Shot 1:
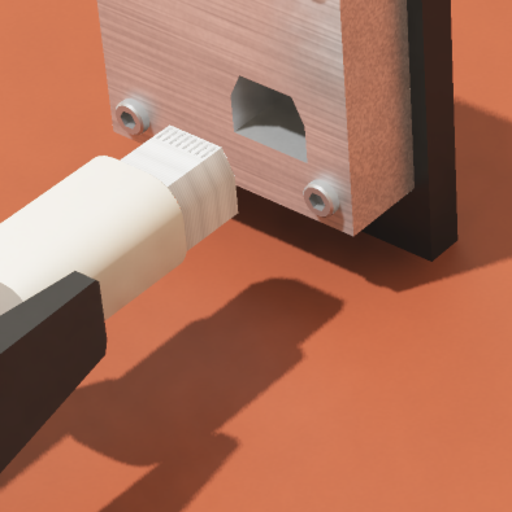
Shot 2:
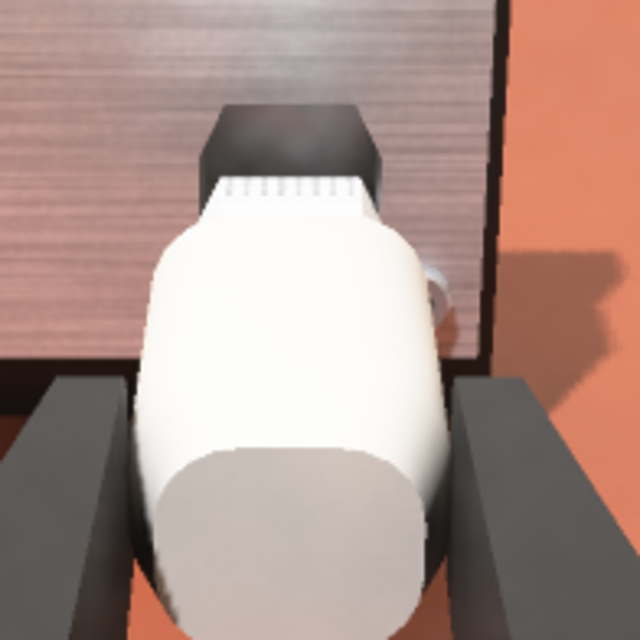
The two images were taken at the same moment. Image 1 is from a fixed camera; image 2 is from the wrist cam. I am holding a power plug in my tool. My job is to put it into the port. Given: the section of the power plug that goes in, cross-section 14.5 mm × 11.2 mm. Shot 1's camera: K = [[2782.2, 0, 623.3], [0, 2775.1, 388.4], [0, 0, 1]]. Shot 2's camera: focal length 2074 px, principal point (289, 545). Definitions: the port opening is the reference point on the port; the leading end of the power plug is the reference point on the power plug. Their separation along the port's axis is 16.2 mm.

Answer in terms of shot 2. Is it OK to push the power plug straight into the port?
Yes. It's lined up and straight, so guide it straight in.
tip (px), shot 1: (199, 165)
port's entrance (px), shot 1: (267, 117)
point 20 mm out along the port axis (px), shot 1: (183, 178)
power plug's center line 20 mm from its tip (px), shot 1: (110, 230)
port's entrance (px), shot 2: (290, 173)
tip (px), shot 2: (290, 248)
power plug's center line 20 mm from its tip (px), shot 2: (289, 366)
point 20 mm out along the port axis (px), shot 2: (290, 271)
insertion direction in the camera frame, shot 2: [0.00, -0.51, 0.86]
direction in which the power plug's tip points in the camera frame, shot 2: [0.00, -0.51, 0.86]
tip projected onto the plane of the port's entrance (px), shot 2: (290, 171)
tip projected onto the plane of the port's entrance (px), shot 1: (267, 116)
